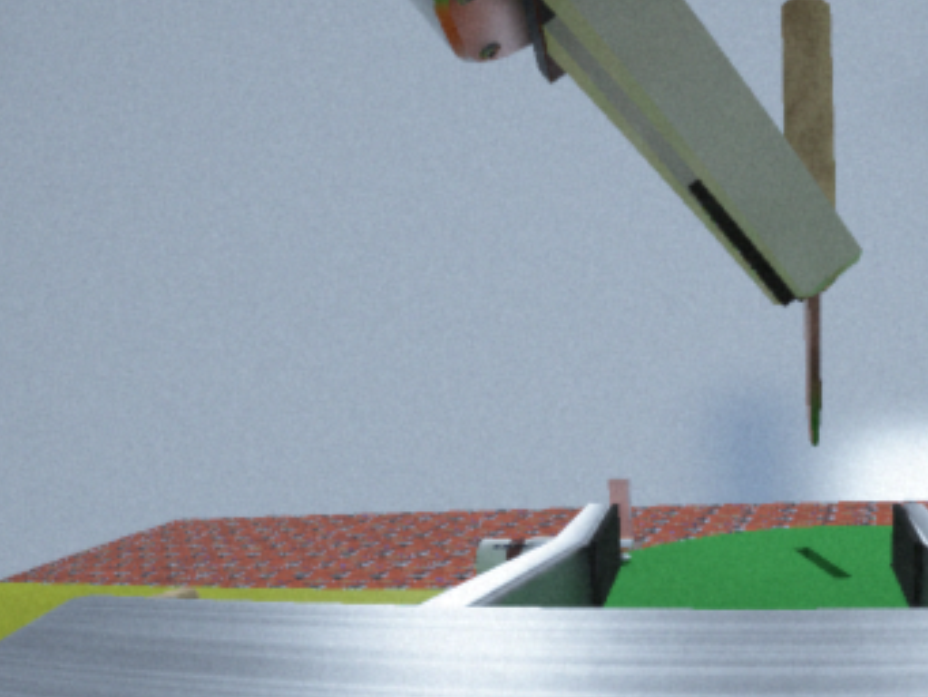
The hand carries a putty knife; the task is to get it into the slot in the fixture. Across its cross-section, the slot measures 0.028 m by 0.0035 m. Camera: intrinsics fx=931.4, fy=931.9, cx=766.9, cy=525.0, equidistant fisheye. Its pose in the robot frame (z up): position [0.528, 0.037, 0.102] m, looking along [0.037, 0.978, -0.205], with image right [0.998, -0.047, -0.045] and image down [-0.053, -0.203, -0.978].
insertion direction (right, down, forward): [0.04, 0.98, 0.21]
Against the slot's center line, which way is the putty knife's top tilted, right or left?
right
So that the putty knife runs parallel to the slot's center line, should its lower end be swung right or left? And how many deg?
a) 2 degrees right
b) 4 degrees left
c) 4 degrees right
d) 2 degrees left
a
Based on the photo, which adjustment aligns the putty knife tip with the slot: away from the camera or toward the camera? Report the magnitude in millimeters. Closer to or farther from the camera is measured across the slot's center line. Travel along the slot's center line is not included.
Hard to tell from this view: probably between 6.0 mm toward and 4.0 mm away. A closer look or another angle would help.
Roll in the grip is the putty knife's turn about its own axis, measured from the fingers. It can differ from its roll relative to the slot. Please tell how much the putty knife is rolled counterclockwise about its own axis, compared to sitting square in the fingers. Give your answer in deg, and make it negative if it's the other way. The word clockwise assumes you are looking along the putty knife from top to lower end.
-10
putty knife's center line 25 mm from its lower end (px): (811, 317)
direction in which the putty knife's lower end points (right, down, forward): [0.02, 0.98, 0.18]
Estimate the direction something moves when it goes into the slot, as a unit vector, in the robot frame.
[0.00, 0.00, -1.00]
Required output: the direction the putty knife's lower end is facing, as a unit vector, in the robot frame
[-0.03, -0.02, -1.00]
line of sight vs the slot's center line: 76 degrees
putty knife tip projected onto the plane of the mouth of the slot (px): (817, 565)
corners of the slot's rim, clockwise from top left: (793, 548), (808, 547), (853, 577), (836, 579)
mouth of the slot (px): (821, 562)
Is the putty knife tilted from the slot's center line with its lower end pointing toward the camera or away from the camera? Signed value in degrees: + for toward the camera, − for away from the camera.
2
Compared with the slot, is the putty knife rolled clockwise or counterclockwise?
clockwise
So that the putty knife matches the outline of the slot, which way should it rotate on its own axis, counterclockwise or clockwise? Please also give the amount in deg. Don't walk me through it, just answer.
counterclockwise, 16 degrees
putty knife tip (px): (813, 442)
